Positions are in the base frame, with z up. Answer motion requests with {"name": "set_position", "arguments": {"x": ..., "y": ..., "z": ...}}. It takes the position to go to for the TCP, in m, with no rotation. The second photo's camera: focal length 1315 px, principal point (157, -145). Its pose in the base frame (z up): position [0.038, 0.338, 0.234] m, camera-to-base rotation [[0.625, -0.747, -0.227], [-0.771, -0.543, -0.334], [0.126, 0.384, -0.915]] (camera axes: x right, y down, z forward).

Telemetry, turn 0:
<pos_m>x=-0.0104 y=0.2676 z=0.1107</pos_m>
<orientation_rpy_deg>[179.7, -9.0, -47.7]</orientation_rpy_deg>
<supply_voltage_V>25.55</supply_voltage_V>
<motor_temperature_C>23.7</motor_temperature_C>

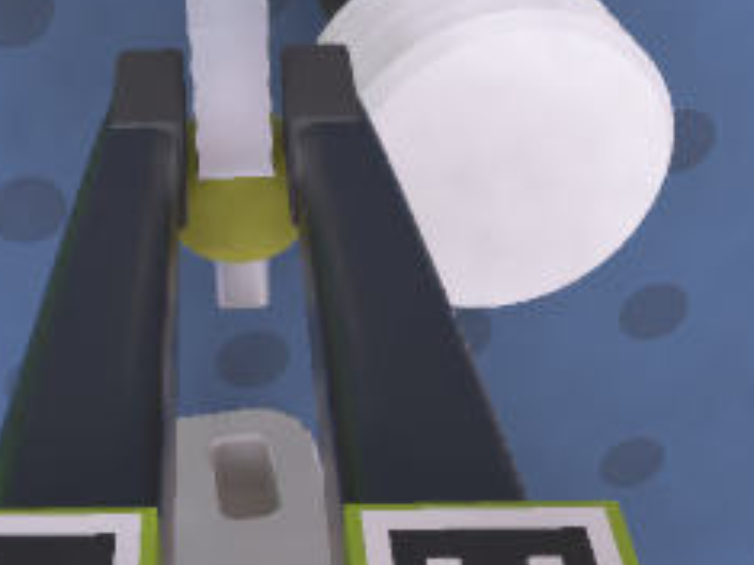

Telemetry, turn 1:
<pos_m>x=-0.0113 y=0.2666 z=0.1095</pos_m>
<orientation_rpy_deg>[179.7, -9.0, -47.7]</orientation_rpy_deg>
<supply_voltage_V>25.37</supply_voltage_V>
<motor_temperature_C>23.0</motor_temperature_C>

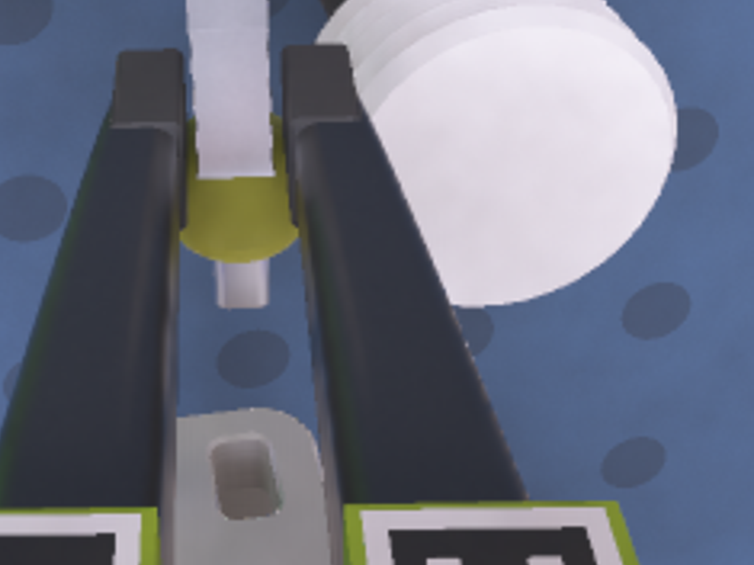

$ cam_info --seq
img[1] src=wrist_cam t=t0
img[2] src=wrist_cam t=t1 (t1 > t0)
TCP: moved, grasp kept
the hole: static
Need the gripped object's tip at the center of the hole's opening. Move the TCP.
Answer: {"name": "set_position", "arguments": {"x": -0.0326, "y": 0.2487, "z": 0.1128}}

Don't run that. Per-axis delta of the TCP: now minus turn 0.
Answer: x=-0.0009 y=-0.0010 z=-0.0012
